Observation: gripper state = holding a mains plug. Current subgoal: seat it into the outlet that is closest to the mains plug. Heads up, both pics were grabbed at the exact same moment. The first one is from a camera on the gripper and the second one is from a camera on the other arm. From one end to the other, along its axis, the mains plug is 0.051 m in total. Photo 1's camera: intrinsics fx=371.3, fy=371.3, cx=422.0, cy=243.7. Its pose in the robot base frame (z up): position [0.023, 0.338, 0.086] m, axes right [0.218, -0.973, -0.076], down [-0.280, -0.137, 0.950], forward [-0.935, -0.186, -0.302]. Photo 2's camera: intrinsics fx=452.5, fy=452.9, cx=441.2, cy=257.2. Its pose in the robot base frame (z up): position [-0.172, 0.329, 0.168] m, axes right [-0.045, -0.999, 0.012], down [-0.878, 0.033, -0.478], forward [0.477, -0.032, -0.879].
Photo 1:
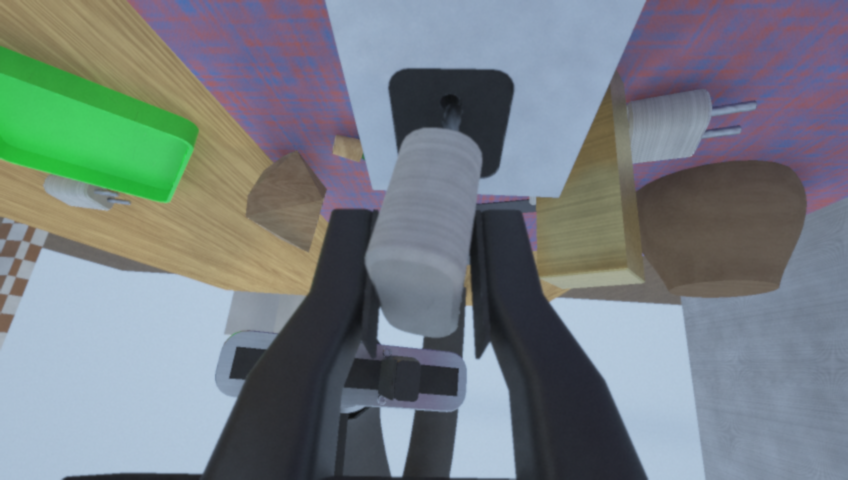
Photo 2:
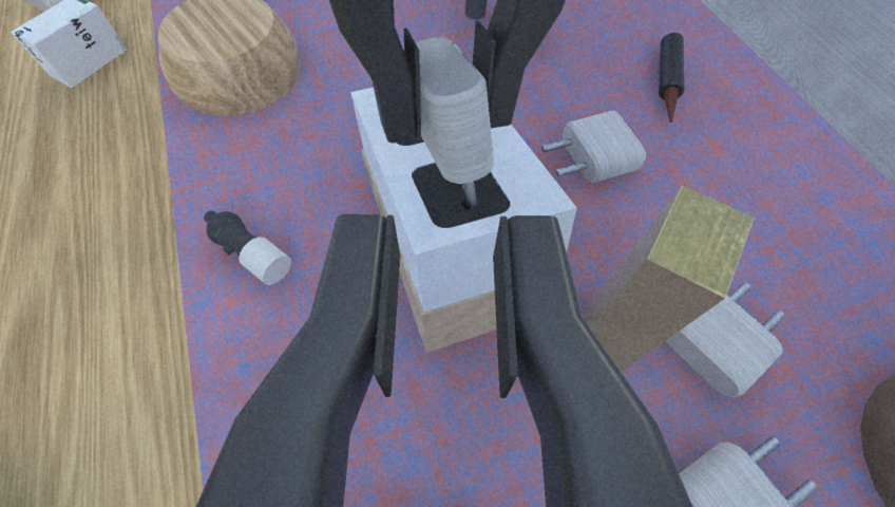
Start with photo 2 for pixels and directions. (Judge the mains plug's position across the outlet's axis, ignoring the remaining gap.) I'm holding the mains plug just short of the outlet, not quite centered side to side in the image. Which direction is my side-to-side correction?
Leftward.
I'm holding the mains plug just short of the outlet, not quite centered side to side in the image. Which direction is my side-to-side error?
Rightward.
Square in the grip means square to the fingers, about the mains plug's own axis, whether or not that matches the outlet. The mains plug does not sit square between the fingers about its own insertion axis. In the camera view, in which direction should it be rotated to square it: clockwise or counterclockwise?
Clockwise
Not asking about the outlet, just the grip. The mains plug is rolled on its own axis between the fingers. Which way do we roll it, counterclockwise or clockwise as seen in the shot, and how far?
Clockwise, 2°
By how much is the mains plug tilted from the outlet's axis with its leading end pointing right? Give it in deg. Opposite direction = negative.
6
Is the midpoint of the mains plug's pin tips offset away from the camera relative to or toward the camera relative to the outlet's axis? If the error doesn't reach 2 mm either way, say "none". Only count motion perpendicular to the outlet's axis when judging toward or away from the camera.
none
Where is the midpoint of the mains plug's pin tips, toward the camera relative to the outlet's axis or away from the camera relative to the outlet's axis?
toward
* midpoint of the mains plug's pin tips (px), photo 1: (453, 137)
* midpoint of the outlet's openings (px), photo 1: (449, 132)
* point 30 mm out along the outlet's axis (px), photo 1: (442, 221)
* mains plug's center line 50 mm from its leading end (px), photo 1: (416, 300)
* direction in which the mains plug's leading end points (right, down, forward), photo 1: [0.20, -0.83, 0.51]
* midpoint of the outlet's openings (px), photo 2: (458, 188)
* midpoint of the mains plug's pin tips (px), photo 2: (462, 189)
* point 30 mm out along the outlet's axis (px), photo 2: (456, 121)
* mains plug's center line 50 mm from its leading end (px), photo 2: (441, 67)
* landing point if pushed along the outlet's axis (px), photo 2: (462, 190)
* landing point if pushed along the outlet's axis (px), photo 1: (453, 136)
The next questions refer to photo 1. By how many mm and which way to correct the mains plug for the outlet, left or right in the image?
1.2 mm left
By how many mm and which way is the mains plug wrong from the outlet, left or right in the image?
1.2 mm right
